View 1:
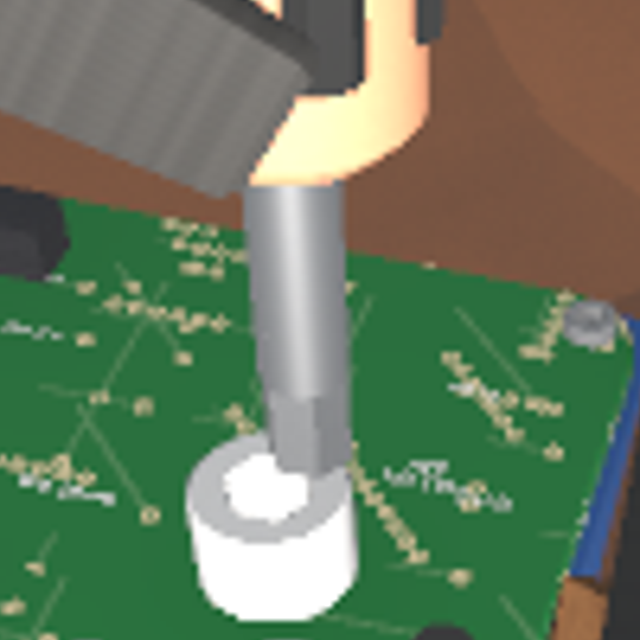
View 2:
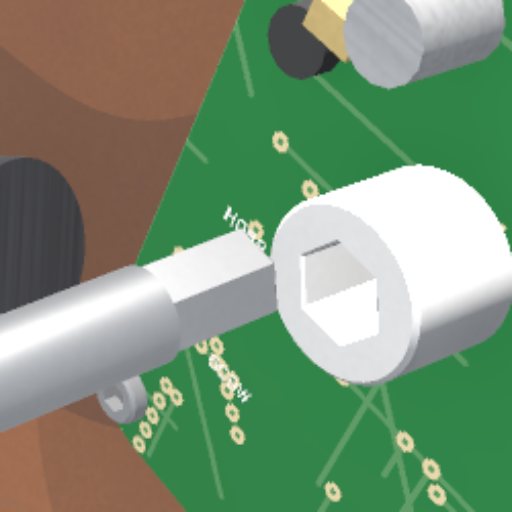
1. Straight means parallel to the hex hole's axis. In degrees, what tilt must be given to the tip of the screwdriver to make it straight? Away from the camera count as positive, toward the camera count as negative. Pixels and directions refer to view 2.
+3°
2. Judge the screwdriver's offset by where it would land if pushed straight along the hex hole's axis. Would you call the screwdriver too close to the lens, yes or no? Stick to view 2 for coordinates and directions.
No
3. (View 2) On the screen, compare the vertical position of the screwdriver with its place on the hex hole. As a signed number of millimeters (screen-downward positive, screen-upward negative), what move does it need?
+4 mm
